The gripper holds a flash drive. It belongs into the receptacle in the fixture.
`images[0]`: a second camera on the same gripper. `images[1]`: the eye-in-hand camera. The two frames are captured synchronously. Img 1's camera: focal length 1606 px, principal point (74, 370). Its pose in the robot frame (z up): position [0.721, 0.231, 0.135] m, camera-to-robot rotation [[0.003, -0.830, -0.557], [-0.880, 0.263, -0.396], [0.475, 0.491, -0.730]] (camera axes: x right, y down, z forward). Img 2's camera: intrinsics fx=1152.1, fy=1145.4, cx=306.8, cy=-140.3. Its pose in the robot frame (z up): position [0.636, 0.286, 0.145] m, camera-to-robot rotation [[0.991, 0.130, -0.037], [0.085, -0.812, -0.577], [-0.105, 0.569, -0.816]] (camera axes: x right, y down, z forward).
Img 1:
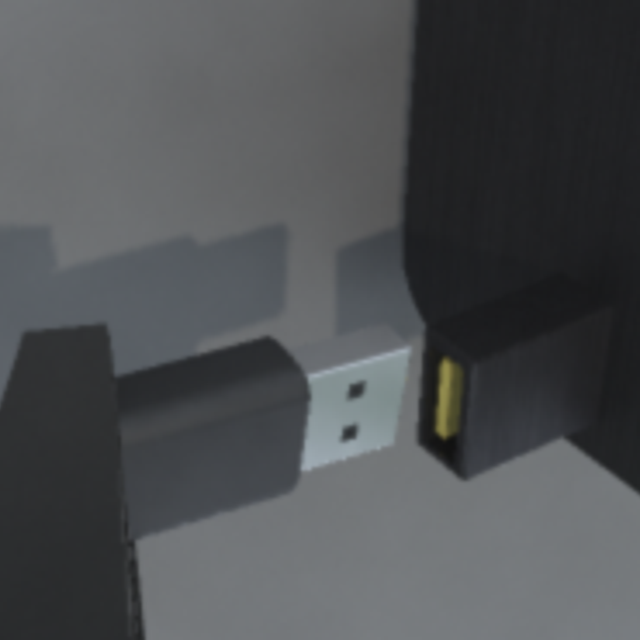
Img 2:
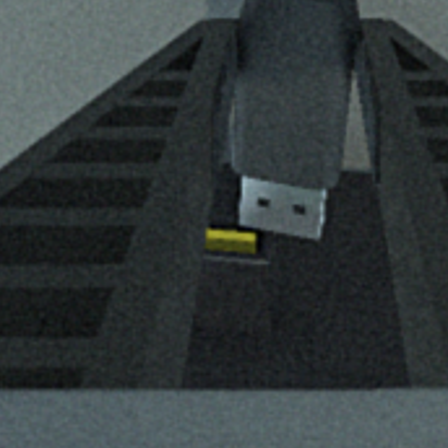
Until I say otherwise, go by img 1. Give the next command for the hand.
Tilt the flash drive's back end 6 degrees down in the image, pivoting on its tip. Turn it 4 degrees counterclockwise, as seen from its back end. Move the flash drive 0.40 cm down in the image and 1.01 cm away from the camera. Then slide it straight in.

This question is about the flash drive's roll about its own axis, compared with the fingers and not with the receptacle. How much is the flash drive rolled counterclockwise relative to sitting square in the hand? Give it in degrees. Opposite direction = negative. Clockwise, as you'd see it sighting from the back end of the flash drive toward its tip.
-11
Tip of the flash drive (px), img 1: (391, 383)
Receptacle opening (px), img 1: (442, 405)
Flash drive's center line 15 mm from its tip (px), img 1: (255, 422)
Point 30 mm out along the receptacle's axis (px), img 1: (200, 507)
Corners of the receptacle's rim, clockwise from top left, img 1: (430, 343), (463, 368), (454, 465), (423, 440)
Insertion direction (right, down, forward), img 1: [0.88, -0.33, 0.35]
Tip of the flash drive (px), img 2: (282, 221)
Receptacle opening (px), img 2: (223, 236)
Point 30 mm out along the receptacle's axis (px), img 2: (216, 104)
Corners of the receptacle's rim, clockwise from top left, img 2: (186, 219), (265, 226), (261, 254), (180, 246)
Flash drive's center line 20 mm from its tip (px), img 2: (290, 122)
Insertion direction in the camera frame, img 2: [-0.01, 0.82, 0.57]
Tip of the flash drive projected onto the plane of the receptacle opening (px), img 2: (282, 265)
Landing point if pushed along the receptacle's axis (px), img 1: (477, 348)
